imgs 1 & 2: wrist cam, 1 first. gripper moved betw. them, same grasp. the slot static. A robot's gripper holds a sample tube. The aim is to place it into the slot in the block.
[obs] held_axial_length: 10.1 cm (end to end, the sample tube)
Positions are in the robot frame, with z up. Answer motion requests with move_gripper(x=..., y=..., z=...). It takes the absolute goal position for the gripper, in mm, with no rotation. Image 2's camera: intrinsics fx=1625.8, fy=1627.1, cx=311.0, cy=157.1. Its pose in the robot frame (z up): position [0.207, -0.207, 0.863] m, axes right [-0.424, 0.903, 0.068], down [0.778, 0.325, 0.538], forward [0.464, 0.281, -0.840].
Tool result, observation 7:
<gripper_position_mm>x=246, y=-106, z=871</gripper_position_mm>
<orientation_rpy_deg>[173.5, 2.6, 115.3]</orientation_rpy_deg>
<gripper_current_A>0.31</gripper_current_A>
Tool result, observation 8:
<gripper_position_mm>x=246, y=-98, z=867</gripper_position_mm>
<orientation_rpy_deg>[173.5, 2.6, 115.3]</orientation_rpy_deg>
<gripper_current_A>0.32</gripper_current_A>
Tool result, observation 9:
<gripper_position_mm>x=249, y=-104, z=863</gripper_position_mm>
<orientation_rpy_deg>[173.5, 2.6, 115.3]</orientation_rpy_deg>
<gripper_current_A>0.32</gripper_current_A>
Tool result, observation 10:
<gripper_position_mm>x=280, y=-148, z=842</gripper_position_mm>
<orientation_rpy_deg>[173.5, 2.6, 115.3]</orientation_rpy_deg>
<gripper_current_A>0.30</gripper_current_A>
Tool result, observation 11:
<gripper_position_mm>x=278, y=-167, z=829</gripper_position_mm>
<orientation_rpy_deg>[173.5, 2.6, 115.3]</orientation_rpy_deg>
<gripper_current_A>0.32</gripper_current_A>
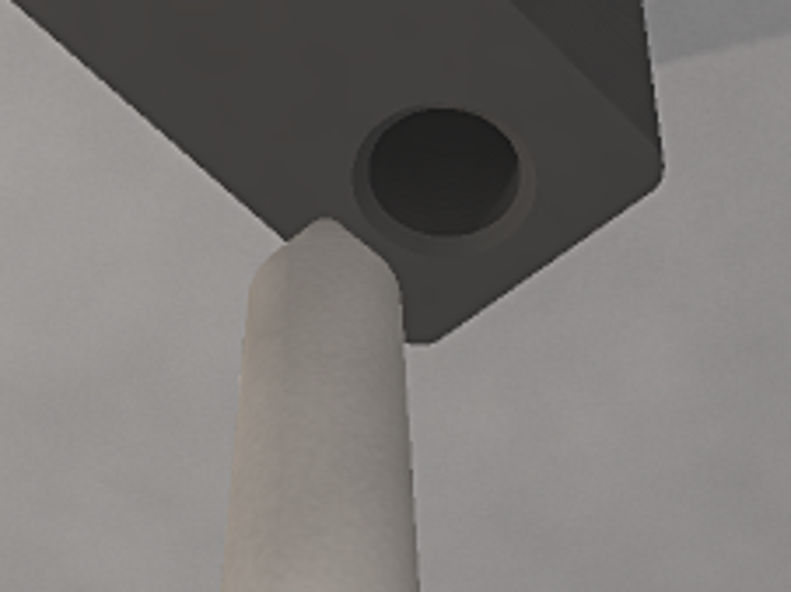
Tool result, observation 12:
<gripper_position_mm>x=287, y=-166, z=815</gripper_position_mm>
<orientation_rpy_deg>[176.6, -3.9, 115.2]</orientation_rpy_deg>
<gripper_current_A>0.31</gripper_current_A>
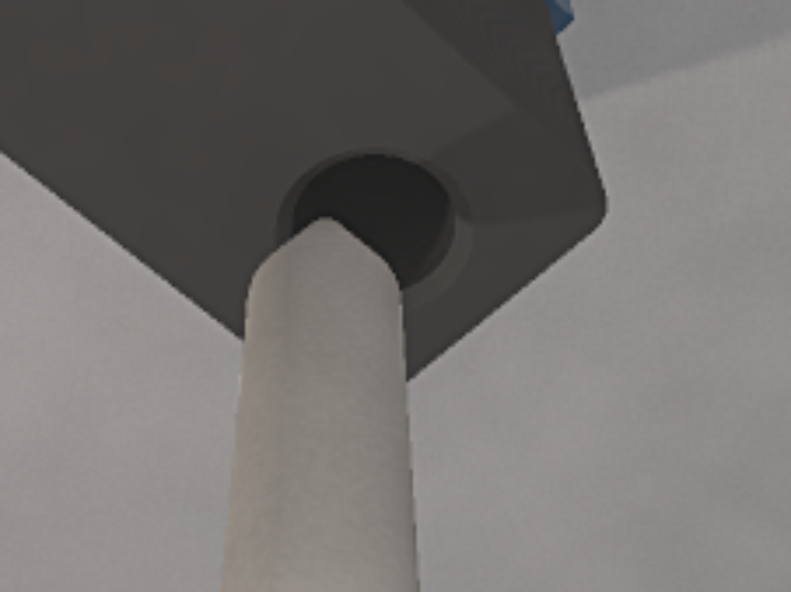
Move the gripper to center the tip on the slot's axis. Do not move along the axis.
move_gripper(x=285, y=-161, z=815)
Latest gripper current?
0.31 A
